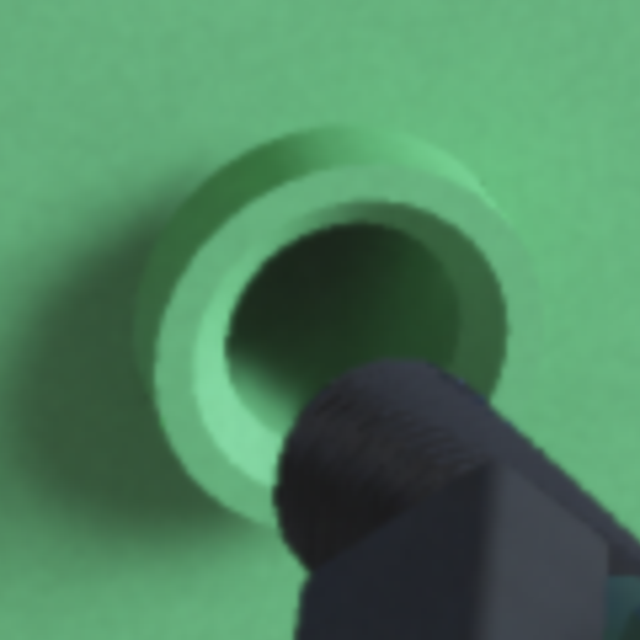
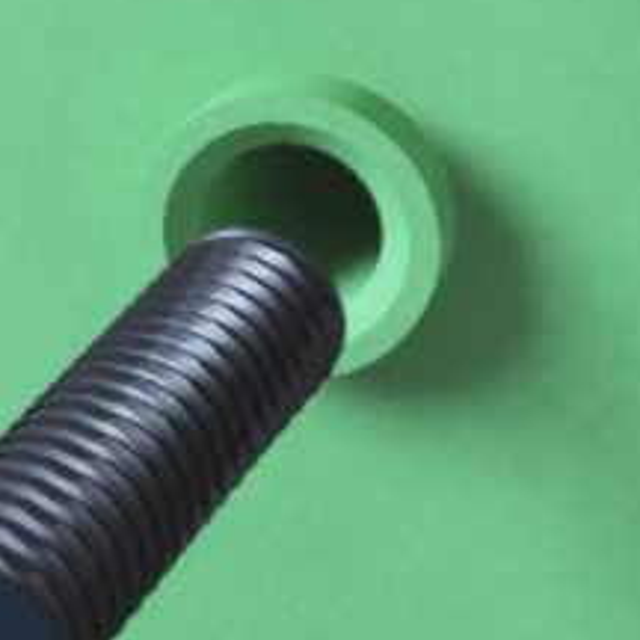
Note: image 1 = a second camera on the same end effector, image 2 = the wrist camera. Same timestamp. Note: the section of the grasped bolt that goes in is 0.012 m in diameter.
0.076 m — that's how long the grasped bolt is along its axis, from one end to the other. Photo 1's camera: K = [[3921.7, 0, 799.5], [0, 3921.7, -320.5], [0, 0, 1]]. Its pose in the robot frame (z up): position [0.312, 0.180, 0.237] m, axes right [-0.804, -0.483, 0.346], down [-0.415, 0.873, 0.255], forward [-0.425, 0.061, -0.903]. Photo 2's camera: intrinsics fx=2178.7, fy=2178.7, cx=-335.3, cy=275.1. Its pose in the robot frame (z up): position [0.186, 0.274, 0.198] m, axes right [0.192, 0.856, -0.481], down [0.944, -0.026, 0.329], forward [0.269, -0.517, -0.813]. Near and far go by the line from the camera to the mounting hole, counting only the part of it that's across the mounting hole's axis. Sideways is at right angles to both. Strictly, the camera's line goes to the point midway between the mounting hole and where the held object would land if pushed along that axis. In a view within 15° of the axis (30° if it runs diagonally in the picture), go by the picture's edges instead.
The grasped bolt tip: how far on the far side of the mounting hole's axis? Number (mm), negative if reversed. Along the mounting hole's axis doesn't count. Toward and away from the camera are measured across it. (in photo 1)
0
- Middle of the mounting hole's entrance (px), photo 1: (353, 351)
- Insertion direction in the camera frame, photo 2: [0.48, -0.33, 0.81]
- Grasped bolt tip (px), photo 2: (259, 308)
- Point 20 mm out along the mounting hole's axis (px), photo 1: (457, 527)
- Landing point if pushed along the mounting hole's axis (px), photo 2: (306, 246)
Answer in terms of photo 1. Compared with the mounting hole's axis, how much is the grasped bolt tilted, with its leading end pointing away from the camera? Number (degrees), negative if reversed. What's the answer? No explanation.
10.7
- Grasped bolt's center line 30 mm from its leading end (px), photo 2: (32, 559)
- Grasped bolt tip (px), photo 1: (389, 477)
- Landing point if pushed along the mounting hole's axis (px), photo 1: (329, 373)
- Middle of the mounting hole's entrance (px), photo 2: (282, 239)
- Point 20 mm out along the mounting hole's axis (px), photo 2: (198, 344)
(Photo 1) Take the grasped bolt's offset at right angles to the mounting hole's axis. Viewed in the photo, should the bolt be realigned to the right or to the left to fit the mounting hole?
Right
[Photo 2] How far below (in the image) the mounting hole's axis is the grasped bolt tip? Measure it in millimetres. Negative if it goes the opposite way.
0
